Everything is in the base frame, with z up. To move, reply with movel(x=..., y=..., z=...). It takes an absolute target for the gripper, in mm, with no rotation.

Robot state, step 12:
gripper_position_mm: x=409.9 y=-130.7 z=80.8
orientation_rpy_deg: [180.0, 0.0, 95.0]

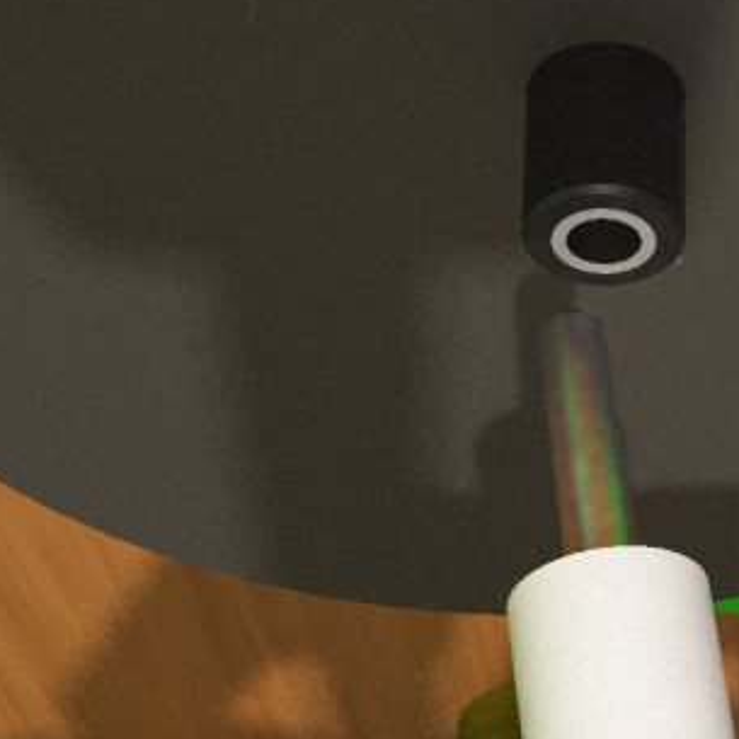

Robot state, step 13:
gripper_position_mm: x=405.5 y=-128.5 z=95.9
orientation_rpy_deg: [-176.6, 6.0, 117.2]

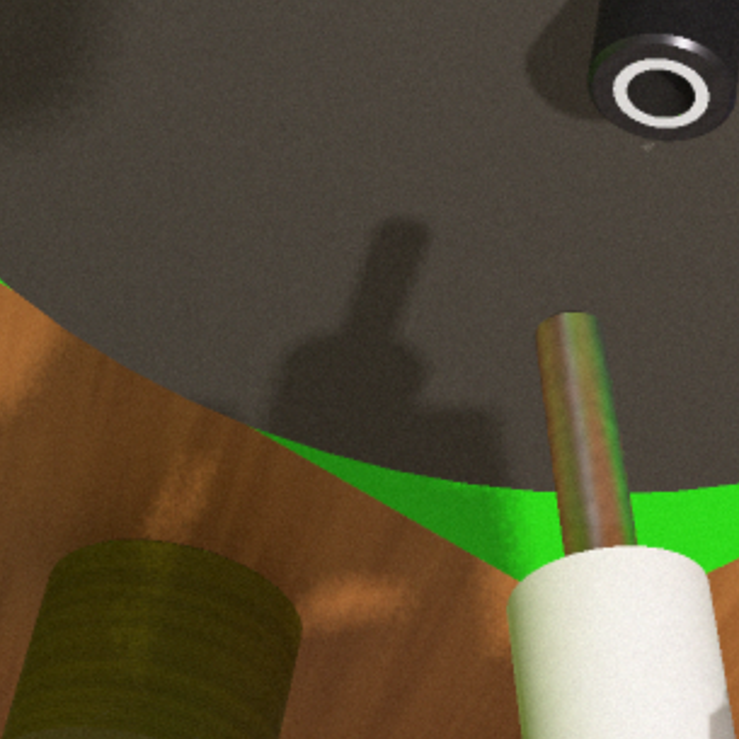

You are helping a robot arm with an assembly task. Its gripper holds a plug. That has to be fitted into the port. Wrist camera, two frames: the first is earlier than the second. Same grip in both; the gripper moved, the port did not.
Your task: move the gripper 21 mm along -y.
movel(x=405.5, y=-149.5, z=95.9)
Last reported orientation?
[-176.6, 6.0, 117.2]
